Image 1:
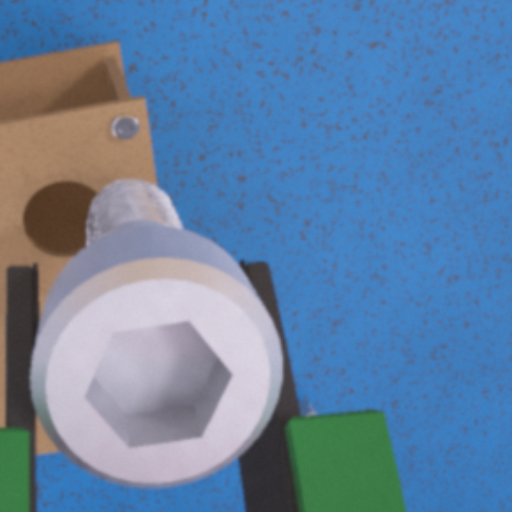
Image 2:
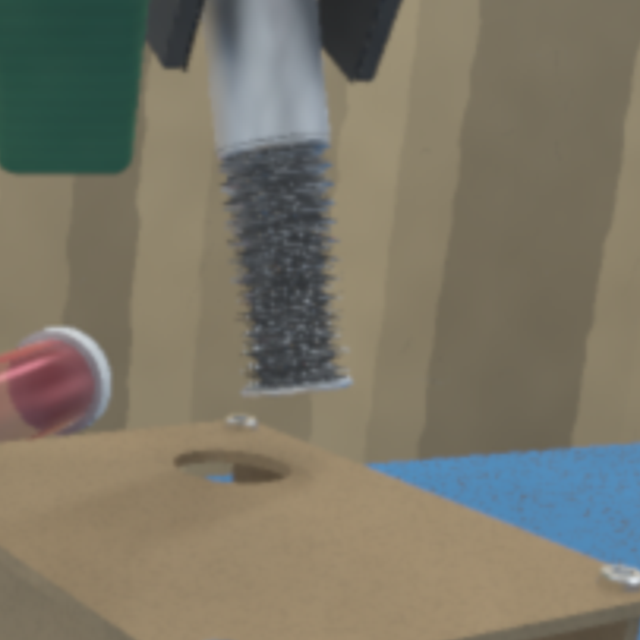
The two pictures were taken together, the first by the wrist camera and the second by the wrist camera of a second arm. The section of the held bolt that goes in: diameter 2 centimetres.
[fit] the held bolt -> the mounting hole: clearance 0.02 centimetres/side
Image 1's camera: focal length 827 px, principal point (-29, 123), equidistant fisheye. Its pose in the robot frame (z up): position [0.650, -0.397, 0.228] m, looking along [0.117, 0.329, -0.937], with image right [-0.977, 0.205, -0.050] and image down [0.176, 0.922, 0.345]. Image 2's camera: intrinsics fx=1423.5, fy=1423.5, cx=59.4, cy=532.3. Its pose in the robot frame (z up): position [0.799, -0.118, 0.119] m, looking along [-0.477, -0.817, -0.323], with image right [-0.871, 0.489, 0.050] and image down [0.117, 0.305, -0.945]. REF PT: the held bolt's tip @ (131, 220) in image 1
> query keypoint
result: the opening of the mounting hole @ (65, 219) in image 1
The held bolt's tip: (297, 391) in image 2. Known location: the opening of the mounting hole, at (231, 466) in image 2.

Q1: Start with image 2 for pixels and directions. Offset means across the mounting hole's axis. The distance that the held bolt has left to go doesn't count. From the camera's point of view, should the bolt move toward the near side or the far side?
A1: Toward the near side.

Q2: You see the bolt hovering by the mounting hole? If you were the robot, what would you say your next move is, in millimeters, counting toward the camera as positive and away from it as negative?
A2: +11 mm

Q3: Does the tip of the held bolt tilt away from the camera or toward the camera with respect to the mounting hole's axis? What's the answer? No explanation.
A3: Toward

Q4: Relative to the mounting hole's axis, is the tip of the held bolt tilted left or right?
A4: Right

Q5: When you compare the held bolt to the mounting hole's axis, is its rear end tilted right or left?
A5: Left
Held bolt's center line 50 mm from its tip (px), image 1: (142, 287)
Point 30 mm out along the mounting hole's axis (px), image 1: (72, 285)
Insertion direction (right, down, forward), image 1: [0.05, -0.35, 0.94]
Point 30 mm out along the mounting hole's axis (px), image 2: (248, 291)
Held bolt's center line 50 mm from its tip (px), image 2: (268, 100)
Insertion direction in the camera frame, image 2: [-0.05, 0.94, 0.32]
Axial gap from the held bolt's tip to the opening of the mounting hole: 11 mm
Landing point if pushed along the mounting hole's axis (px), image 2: (290, 454)
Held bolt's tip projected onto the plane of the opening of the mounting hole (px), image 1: (125, 198)

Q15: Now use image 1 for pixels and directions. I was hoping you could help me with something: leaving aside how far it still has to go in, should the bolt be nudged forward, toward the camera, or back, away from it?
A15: back

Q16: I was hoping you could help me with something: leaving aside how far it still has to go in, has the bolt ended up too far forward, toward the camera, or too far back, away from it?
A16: forward
